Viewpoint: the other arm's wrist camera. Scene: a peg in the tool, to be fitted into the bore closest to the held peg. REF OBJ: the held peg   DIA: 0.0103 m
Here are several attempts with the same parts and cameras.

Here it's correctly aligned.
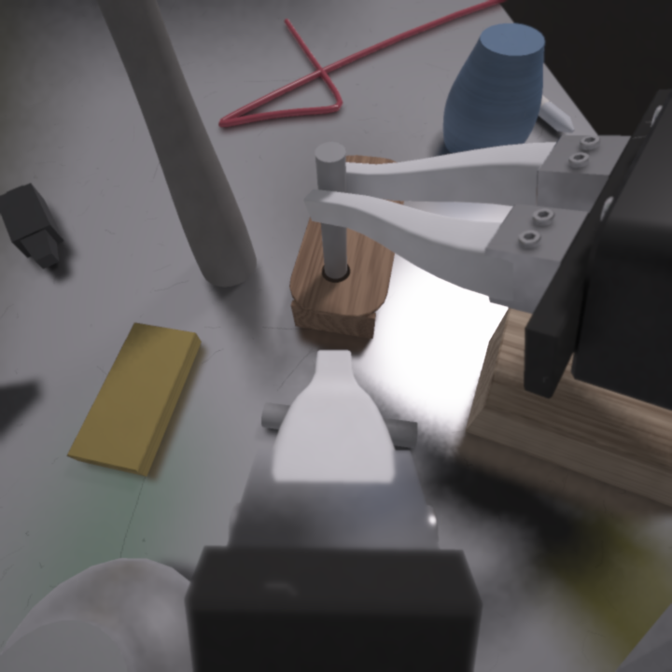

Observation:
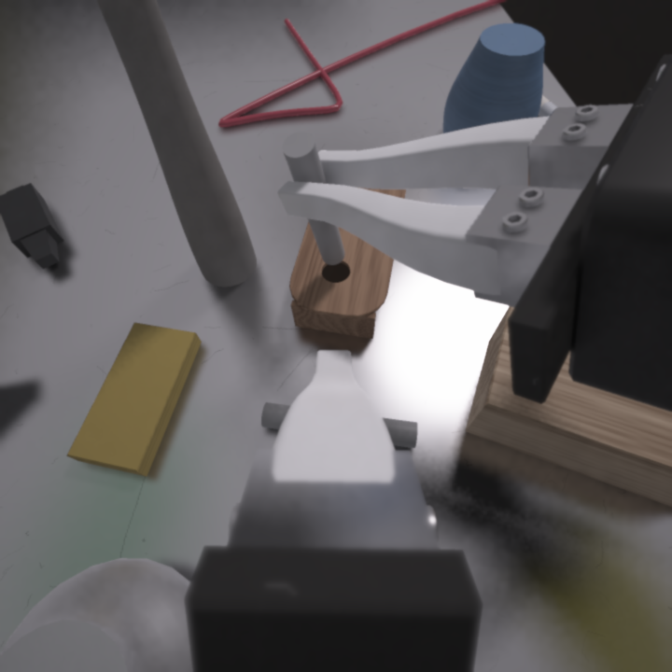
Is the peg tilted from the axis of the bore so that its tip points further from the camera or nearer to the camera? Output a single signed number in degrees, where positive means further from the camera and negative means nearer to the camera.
+7

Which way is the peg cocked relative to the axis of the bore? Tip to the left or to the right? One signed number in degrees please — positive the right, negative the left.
+8

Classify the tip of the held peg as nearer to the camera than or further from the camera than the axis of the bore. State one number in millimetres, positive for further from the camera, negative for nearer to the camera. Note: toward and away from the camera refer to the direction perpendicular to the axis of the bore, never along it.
0.0

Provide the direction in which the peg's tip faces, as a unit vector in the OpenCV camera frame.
[0.19, 0.38, 0.91]

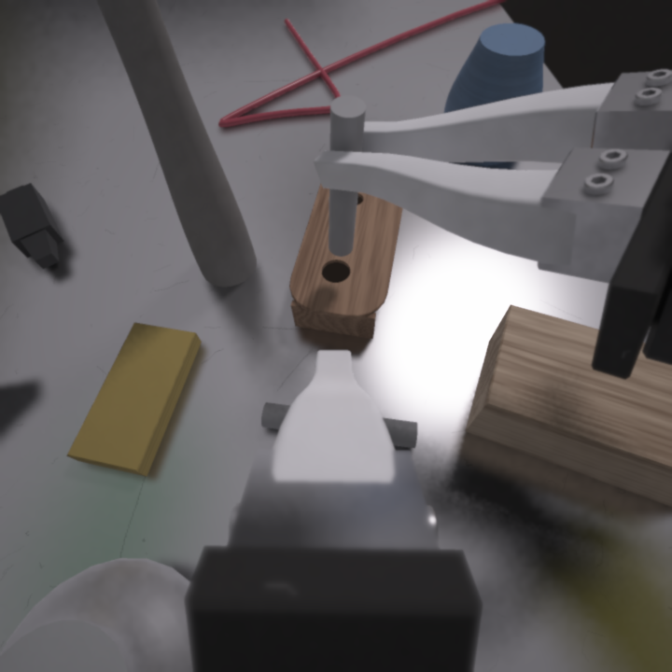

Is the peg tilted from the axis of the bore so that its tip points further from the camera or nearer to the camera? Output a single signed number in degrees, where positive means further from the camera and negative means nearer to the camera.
+2

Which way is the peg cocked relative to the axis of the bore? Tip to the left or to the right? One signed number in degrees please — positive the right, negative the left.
-3

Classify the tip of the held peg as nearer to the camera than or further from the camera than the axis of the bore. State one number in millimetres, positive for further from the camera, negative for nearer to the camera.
-2.4

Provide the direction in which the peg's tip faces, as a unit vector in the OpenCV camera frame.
[0.00, 0.48, 0.88]

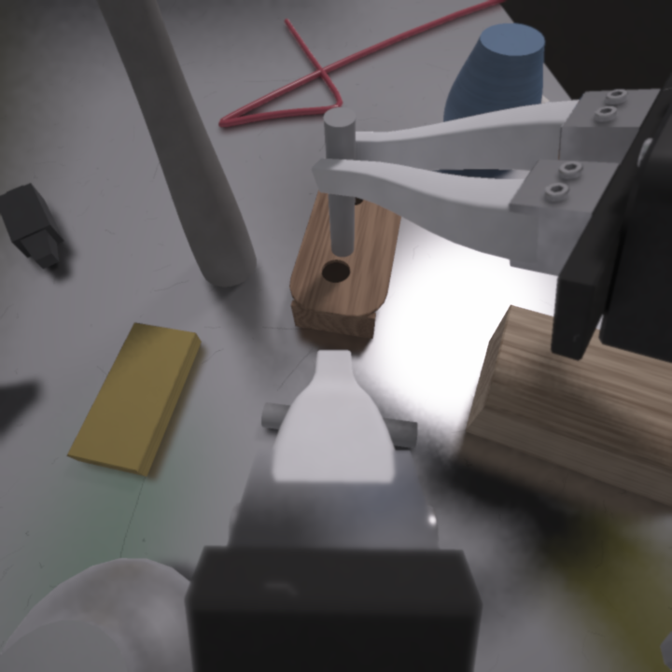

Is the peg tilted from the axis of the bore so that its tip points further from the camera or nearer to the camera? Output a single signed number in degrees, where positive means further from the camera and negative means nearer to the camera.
0

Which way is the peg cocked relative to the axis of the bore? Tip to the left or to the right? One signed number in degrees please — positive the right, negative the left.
0

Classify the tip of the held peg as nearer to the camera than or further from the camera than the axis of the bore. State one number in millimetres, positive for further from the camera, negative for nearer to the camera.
+4.5

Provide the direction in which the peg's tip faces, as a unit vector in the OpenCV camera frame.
[0.05, 0.50, 0.86]

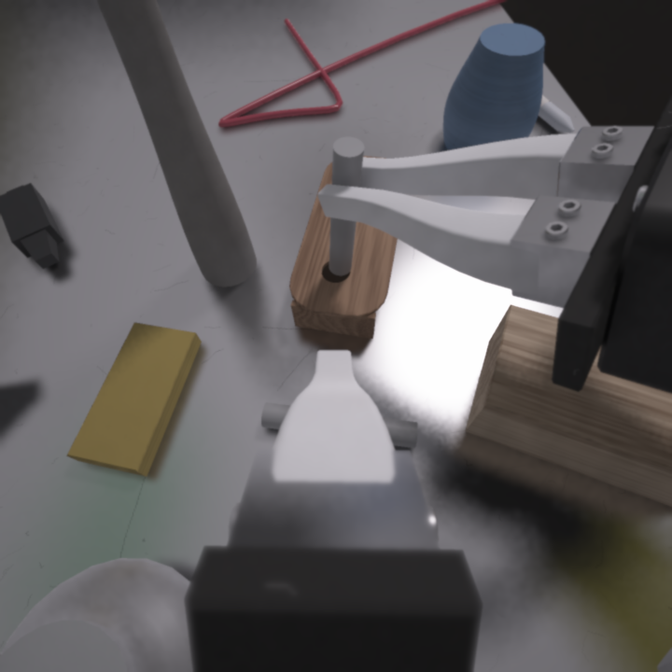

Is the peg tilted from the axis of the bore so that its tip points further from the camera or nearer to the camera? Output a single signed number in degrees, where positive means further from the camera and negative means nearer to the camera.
0

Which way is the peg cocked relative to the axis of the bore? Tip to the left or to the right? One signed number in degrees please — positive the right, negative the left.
-4

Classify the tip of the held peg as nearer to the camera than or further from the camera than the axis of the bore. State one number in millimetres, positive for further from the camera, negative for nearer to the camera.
+0.4

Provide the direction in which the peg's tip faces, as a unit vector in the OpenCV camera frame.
[-0.01, 0.50, 0.86]
